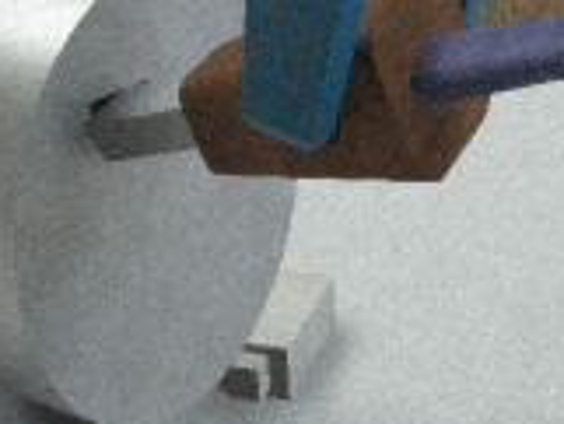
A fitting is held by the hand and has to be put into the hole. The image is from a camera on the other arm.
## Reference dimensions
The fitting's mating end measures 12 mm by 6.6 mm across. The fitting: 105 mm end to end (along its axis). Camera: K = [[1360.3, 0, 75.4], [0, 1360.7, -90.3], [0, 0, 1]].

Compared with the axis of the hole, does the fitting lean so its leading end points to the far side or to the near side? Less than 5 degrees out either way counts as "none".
none
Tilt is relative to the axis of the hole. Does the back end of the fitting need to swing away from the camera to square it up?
Yes
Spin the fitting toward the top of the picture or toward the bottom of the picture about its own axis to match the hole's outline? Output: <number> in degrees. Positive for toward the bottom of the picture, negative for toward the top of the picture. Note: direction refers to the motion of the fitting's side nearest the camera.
-12.3
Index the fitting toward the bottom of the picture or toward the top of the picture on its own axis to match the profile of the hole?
up
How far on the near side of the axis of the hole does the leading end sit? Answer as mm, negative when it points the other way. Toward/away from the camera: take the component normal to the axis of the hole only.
+3
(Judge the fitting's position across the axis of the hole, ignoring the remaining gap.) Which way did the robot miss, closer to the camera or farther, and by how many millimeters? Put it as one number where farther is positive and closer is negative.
-3 mm
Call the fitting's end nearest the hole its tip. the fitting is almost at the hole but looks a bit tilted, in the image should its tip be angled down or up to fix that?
its tip should be angled up.
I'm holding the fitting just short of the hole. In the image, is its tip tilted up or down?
Down
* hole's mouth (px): [121, 117]
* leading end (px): [112, 126]
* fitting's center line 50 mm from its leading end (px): [430, 70]
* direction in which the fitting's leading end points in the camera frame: [-0.74, 0.23, 0.63]
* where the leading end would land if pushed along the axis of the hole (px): [104, 125]
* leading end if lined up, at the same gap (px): [129, 118]
